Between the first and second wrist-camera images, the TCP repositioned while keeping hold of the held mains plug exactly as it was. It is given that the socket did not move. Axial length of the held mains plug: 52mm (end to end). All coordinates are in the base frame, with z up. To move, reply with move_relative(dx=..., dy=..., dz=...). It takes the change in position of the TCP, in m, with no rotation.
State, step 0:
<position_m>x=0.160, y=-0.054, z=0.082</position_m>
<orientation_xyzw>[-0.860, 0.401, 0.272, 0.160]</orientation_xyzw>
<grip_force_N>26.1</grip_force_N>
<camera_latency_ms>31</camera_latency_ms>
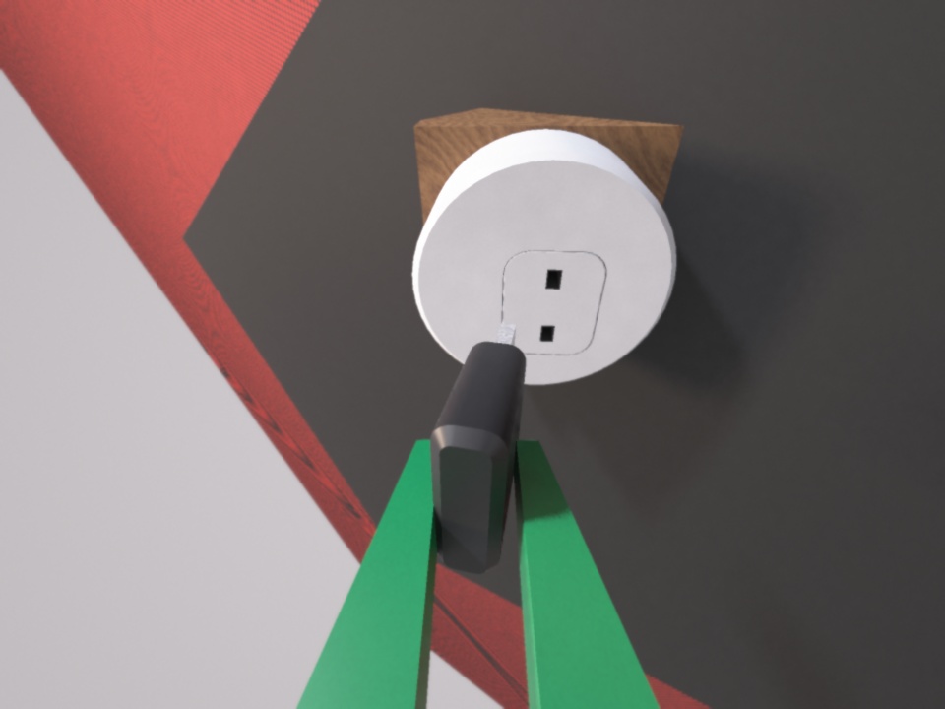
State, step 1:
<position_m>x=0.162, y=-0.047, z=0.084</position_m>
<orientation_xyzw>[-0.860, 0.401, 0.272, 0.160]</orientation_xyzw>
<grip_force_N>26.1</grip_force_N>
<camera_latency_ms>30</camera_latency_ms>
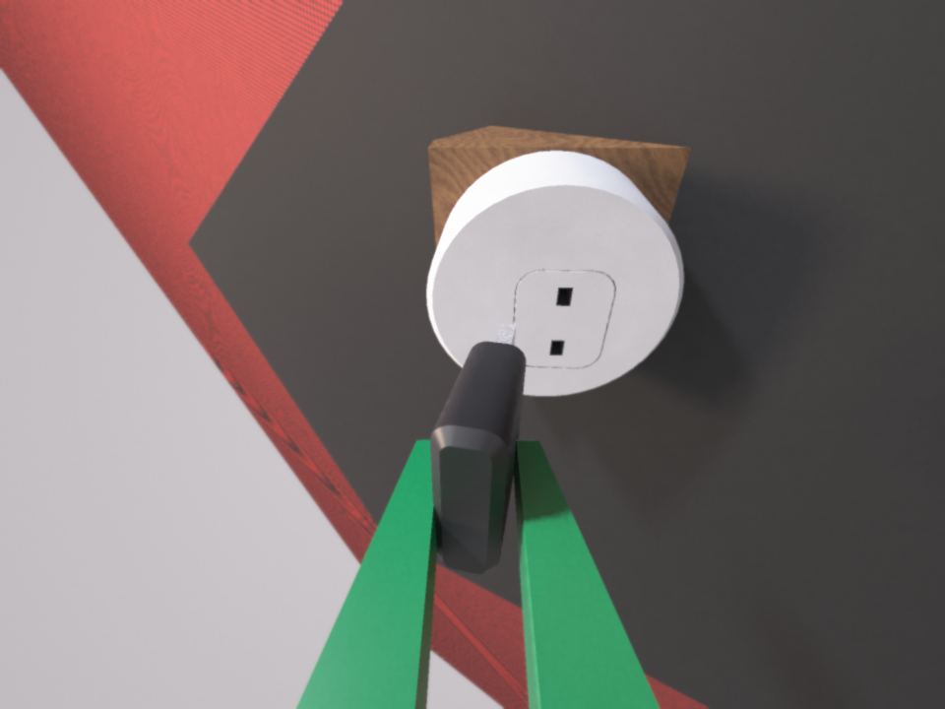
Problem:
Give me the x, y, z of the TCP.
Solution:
x=0.162, y=-0.047, z=0.084
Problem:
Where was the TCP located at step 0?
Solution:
x=0.160, y=-0.054, z=0.082
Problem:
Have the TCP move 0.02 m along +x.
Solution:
move_relative(dx=0.020, dy=0.000, dz=0.000)
